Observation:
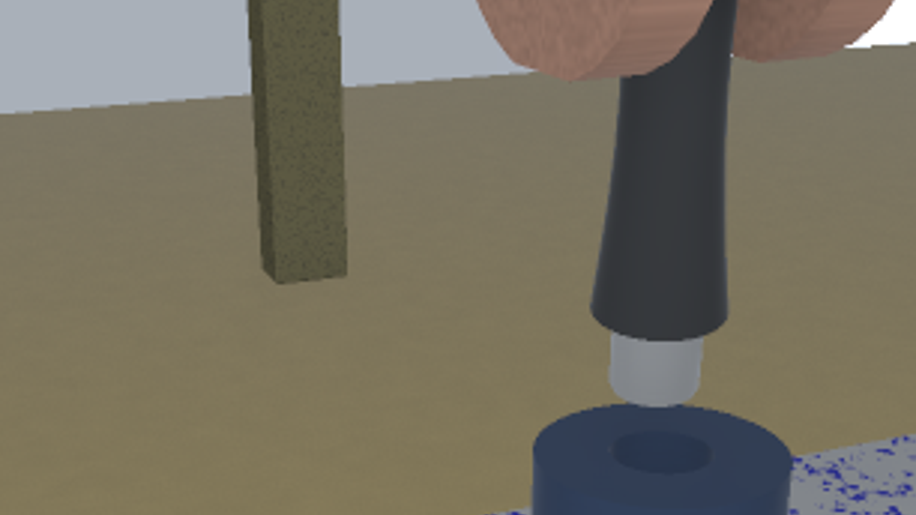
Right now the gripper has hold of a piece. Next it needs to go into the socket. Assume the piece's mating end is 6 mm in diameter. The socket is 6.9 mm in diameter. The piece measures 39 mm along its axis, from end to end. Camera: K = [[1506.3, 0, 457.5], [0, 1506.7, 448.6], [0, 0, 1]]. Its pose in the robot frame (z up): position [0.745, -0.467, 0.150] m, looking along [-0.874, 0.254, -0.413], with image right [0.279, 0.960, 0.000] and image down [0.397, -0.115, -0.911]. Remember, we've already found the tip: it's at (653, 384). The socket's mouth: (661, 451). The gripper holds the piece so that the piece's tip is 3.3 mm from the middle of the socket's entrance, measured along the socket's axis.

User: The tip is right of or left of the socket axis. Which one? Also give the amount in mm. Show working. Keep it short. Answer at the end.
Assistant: Tip at (653, 384), socket at (661, 451)
Gap along the axis ≈ 3.3 mm
Pushed straight in, it lands at (651, 430)
Its miss has a component of 11.8 px left
Scale that way ≈ 15.0 px/mm
Offset = 11.8 / 15.0 = 0.8 mm
Answer: 0.8 mm left

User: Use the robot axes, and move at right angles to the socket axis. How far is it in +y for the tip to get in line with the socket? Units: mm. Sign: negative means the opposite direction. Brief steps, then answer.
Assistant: Move right ≈ 0.8 mm, along [0.41, 0.91, 0.00]
Move away from the camera ≈ -3.5 mm, along [-0.91, 0.41, 0.00]
y: 0.8 × 0.91 + -3.5 × 0.41 = -0.7 mm
Answer: -0.7

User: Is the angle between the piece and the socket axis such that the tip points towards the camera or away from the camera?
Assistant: Away

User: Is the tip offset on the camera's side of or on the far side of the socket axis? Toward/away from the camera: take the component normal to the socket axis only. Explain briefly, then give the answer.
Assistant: Tip at (653, 384), socket at (661, 451)
Gap along the axis ≈ 3.3 mm
Pushed straight in, it lands at (651, 430)
Its miss has a component of 20.8 px away from the camera
Scale that way ≈ 5.99 px/mm
Offset = 20.8 / 5.99 = 3.5 mm
Answer: Far side

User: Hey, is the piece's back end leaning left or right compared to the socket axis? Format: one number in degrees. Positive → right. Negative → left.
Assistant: 1

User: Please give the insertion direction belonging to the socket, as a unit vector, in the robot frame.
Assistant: [0.00, 0.00, -1.00]

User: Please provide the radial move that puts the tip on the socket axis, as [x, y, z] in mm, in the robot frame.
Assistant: [3.5, -0.7, 0.0]

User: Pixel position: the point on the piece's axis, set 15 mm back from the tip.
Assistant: (667, 176)

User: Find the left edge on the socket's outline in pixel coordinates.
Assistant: (609, 448)

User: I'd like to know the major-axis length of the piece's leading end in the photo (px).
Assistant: 90

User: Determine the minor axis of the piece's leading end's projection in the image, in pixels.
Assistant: 45

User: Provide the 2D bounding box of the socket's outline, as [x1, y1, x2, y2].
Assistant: [609, 431, 713, 473]

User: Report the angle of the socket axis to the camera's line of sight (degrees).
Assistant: 66

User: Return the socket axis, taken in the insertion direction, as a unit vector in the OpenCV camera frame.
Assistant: [0.00, 0.91, 0.41]

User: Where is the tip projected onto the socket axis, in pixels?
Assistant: (664, 405)
